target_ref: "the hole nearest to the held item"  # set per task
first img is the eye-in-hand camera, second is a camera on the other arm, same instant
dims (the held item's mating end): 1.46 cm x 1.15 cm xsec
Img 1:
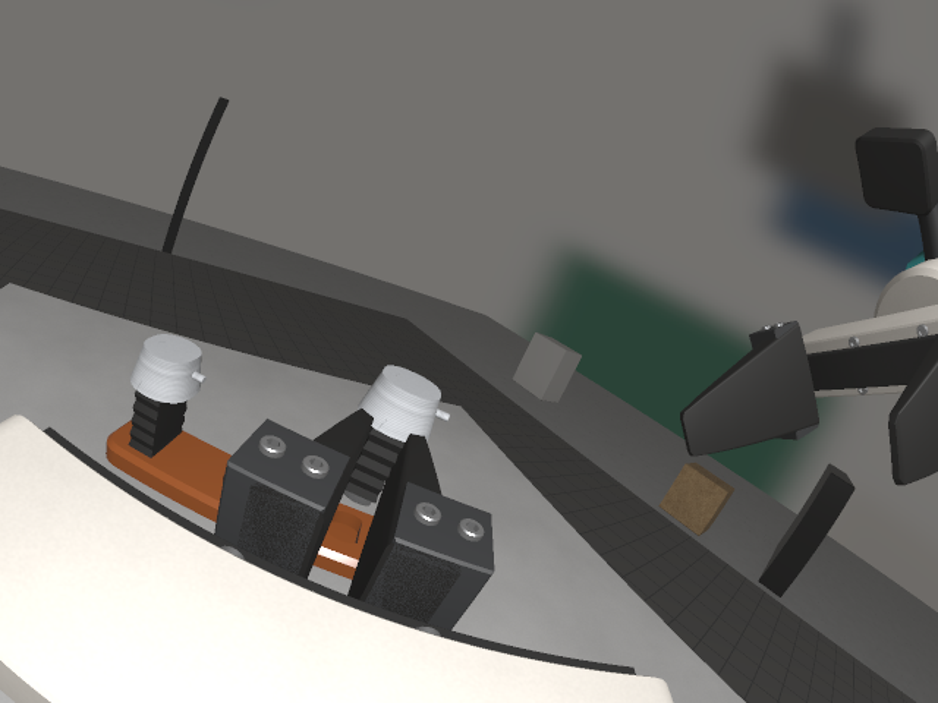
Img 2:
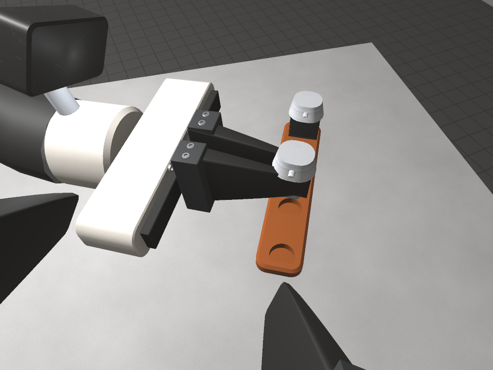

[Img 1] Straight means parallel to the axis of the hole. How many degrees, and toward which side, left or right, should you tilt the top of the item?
2 degrees, left
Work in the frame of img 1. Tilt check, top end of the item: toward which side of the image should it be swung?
Left
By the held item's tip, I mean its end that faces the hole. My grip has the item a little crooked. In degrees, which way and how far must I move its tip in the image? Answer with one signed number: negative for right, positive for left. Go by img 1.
-2°
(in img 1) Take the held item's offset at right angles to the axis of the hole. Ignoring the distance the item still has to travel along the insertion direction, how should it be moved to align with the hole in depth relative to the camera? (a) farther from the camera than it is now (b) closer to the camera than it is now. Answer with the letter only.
a
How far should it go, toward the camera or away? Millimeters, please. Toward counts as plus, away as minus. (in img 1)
-1.8 mm
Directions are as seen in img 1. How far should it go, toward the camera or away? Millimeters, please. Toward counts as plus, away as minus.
-1.8 mm
